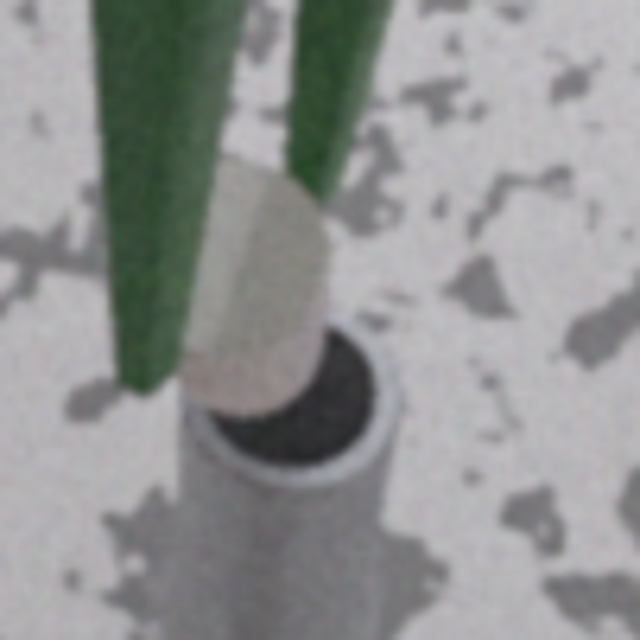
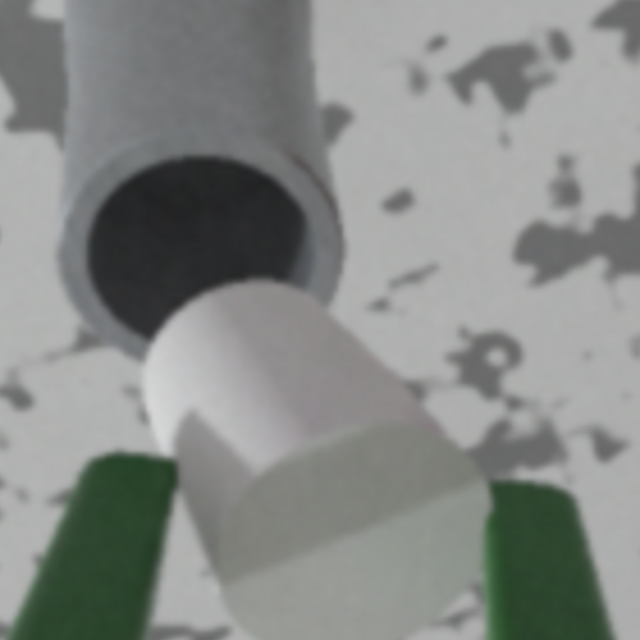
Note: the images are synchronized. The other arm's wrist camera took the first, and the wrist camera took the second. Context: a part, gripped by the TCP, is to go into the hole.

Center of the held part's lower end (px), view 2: [245, 373]
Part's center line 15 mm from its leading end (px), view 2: [303, 464]
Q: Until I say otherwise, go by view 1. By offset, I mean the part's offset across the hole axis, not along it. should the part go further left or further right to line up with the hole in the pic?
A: further right
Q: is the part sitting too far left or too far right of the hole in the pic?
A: too far left
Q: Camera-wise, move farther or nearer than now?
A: Farther
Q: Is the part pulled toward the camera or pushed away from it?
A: pulled
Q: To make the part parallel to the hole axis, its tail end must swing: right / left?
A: Right
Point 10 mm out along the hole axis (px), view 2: [203, 313]
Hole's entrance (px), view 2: [200, 255]
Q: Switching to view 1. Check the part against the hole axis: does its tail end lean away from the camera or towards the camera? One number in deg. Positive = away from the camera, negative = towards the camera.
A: -14
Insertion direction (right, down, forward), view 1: [-0.05, 0.56, 0.83]
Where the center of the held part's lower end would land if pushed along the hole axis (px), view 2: [239, 303]
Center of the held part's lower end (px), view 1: [243, 337]
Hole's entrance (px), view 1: [291, 390]
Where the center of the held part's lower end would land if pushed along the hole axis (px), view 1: [239, 391]
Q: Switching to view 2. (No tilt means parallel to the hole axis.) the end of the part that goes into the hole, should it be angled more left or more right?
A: right
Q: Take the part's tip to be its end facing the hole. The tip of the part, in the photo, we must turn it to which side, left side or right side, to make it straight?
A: right
